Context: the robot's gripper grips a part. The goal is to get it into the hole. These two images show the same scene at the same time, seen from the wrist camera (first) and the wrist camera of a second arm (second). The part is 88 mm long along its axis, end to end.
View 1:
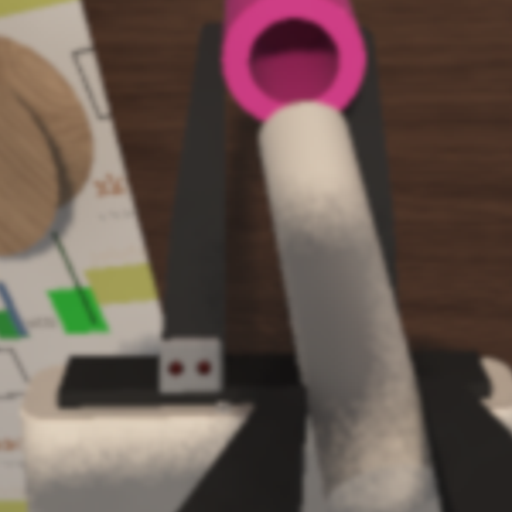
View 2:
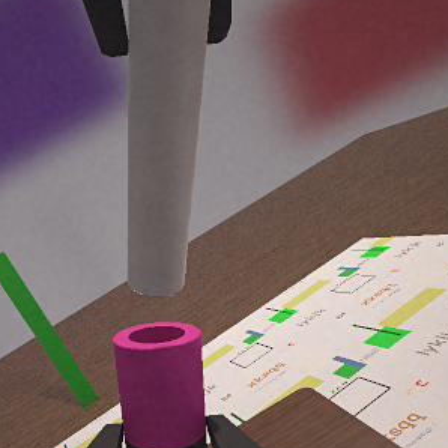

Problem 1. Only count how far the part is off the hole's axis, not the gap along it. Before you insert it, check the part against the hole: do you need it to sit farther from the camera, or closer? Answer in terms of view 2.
Farther
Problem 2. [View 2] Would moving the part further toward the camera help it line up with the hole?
No
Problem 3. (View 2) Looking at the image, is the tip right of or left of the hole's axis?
right
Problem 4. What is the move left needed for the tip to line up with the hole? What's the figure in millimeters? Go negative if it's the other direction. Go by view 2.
1.2
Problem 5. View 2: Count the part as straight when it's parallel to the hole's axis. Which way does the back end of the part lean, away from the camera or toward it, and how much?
Toward the camera, 19 degrees.
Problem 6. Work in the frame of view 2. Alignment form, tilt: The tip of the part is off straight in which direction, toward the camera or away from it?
The tip is off straight by 19° away from the camera.
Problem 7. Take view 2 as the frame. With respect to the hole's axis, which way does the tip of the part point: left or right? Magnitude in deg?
left, 7 degrees
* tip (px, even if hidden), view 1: [302, 133]
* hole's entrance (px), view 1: [294, 62]
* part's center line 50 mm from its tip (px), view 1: [343, 311]
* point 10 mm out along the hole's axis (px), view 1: [296, 76]
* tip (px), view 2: [155, 284]
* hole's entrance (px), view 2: [156, 334]
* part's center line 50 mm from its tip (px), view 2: [163, 126]
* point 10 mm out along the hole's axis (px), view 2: [154, 308]
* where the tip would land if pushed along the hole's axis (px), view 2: [160, 341]
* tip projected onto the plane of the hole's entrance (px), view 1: [298, 98]
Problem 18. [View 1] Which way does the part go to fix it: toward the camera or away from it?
Toward the camera, 9.3 mm.
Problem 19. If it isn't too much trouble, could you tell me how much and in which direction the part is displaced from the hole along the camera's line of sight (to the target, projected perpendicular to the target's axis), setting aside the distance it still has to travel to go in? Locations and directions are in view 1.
9.3 mm away from the camera
